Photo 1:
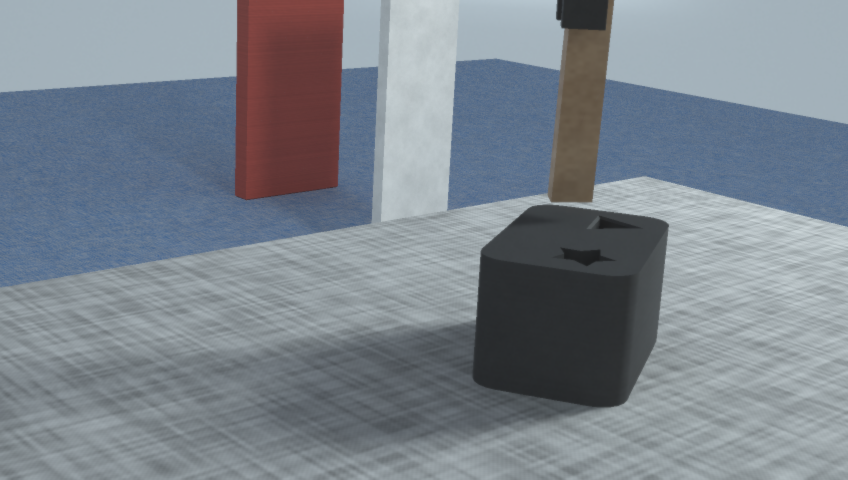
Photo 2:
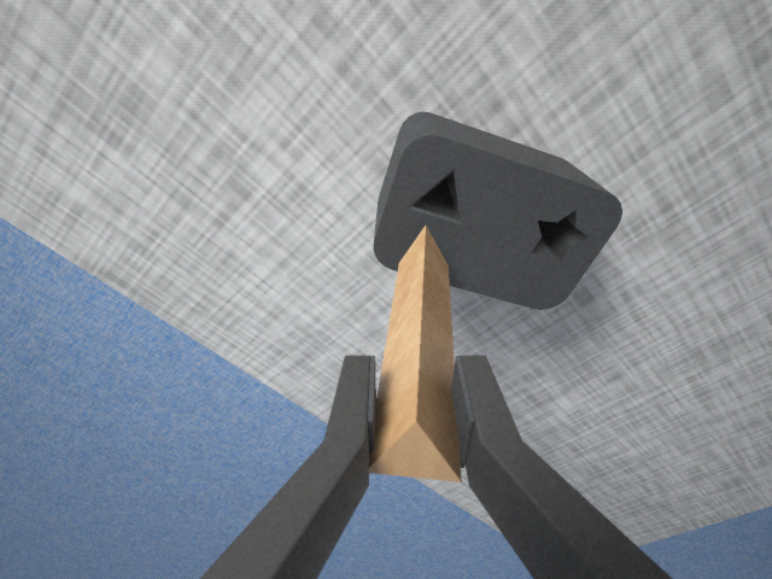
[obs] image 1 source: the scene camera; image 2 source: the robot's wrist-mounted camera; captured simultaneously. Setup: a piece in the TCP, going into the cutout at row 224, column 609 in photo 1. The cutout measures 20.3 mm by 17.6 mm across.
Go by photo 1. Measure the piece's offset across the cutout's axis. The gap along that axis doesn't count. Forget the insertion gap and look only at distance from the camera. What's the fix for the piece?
Move it toward the camera.
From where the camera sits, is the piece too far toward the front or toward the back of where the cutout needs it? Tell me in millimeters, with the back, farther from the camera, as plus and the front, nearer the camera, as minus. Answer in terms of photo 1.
+4.1 mm
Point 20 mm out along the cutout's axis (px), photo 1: [614, 174]
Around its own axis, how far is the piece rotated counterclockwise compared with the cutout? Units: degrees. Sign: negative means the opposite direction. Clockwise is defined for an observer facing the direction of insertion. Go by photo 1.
+17
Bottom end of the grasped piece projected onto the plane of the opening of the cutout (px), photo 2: [423, 243]
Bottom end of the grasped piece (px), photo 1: [563, 200]
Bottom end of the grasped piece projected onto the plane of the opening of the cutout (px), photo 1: [562, 217]
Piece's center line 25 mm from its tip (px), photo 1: [570, 137]
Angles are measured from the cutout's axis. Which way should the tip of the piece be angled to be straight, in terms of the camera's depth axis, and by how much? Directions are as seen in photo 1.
Away from the camera, 5°
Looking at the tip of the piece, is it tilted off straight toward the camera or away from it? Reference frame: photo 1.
Toward
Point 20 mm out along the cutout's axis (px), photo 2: [448, 222]
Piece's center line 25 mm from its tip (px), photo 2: [422, 284]
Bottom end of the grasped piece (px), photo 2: [424, 251]
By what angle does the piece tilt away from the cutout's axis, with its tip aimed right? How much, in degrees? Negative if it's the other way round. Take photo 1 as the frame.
-1
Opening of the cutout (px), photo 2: [442, 201]
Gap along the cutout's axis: 7.2 mm
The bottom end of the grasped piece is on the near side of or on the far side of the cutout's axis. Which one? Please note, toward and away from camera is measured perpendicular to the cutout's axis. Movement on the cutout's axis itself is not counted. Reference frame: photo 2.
Far side
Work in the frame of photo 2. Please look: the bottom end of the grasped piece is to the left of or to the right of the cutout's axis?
Left
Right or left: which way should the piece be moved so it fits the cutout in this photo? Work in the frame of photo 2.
right
